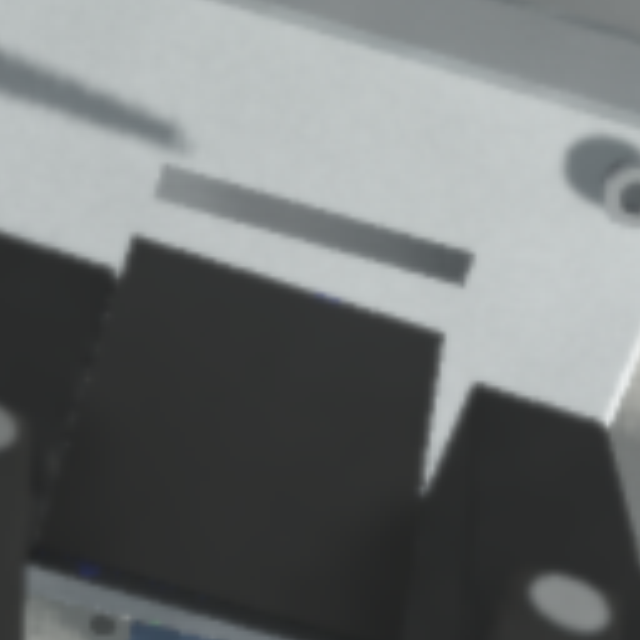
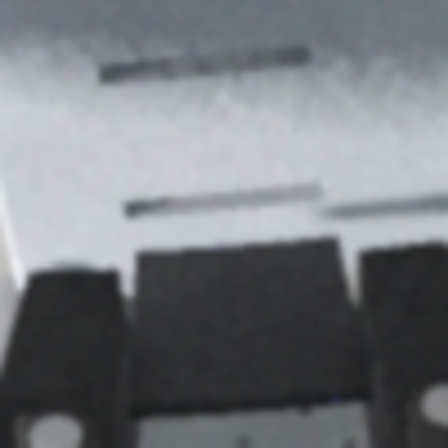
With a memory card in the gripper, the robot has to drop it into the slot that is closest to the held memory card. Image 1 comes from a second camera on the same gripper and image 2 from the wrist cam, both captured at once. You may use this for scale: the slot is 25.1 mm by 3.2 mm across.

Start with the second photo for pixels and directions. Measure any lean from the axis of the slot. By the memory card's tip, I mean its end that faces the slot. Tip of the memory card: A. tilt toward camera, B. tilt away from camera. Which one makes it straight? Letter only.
A

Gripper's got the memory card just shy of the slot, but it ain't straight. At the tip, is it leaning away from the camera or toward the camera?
Away

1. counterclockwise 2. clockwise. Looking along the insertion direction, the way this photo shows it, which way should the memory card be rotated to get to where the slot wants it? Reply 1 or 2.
1

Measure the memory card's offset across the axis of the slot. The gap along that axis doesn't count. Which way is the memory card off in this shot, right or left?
It's off to the right.

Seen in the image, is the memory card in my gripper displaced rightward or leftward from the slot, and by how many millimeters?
Rightward, 1.1 mm
